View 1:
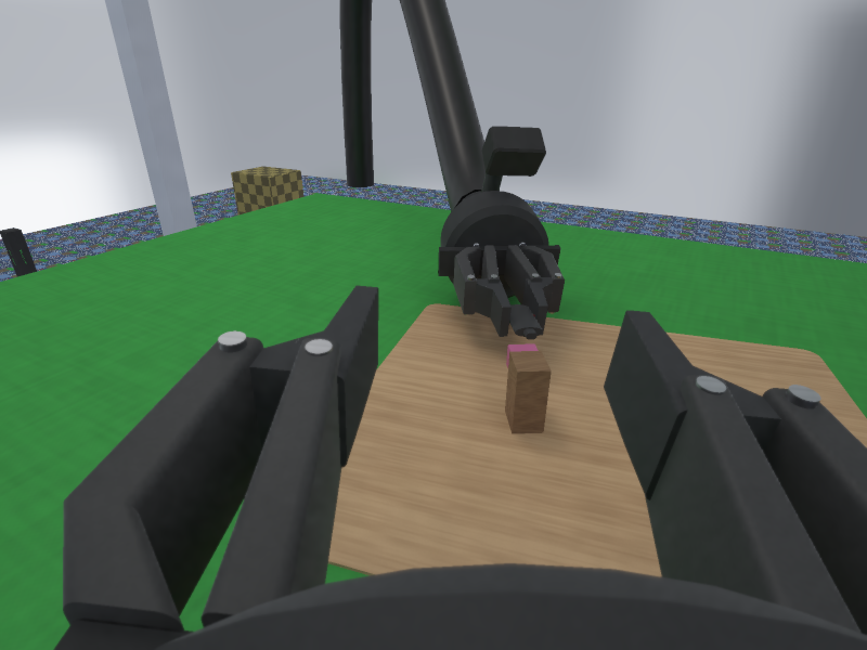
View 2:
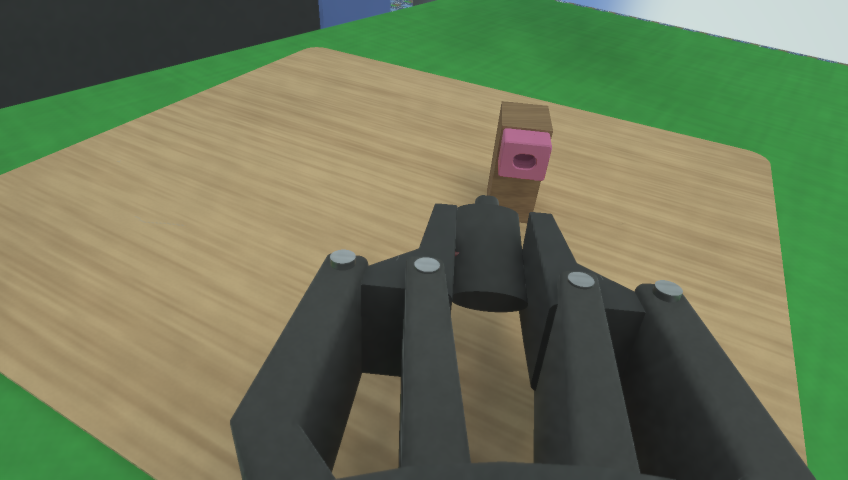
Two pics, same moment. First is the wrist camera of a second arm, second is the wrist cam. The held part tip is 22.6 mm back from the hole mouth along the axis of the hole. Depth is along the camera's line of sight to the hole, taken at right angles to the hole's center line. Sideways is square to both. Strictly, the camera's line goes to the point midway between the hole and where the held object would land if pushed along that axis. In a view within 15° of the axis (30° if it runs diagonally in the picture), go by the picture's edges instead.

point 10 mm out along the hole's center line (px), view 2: [525, 178]
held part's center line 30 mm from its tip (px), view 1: [519, 314]
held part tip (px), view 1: [531, 336]
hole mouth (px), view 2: [524, 161]
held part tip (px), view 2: [486, 201]
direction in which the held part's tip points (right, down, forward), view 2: [0.09, -0.63, 0.77]
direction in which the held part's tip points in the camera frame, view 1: [0.08, 0.45, -0.89]
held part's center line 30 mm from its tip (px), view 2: [488, 275]
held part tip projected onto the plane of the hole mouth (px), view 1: [541, 356]
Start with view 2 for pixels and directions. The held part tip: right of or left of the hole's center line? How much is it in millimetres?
left, 11.2 mm
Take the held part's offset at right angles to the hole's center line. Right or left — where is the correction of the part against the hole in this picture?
Right
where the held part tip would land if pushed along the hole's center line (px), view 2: [488, 161]
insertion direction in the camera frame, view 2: [0.12, -0.62, 0.77]
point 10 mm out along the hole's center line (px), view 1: [516, 345]
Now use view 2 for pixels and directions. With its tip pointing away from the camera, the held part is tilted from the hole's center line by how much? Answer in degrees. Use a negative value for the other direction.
-1
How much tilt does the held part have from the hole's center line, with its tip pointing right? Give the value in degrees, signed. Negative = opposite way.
-2
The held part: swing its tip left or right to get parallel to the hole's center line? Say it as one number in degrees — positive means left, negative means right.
-2
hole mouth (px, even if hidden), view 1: [520, 354]
